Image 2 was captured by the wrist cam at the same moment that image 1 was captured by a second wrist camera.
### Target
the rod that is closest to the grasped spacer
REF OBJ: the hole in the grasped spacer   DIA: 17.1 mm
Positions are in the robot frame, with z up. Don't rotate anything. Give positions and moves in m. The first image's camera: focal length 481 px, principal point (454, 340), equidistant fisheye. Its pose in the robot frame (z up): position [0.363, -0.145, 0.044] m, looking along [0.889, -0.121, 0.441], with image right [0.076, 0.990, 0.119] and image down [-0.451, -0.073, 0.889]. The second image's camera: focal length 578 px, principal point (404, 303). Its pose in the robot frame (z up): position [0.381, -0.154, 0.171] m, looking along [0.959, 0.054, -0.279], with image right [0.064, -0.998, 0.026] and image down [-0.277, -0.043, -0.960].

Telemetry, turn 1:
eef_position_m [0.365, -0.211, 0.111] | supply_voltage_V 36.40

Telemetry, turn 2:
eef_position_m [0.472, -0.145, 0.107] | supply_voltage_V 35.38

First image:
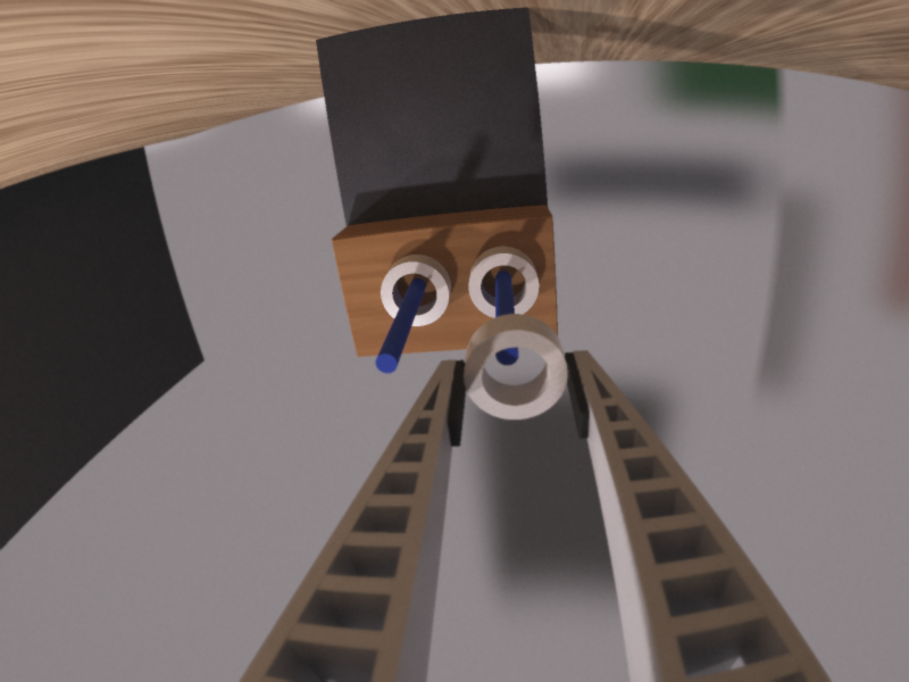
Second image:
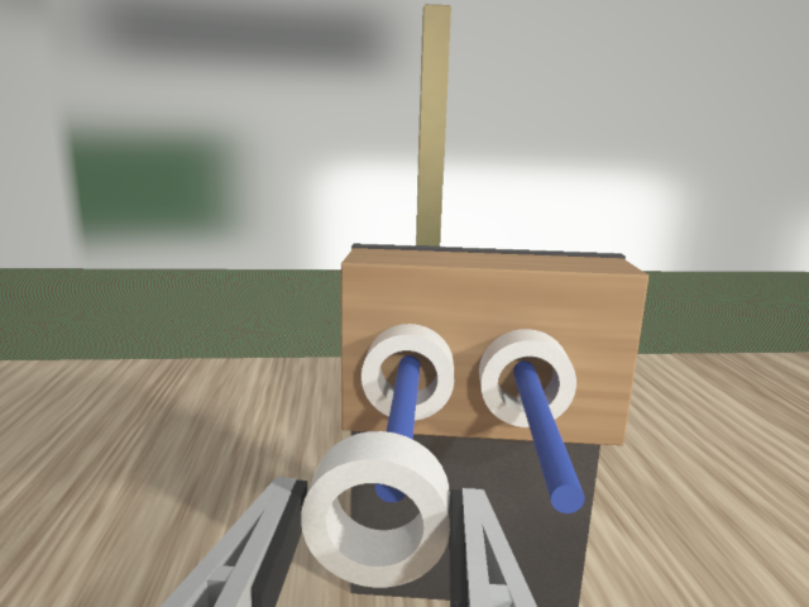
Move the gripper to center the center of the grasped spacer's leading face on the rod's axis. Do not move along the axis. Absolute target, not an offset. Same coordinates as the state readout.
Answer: [0.472, -0.147, 0.107]
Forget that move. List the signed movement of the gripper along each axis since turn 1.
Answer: [0.107, 0.066, -0.004]
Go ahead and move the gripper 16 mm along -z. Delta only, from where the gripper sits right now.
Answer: [0.000, 0.000, -0.016]
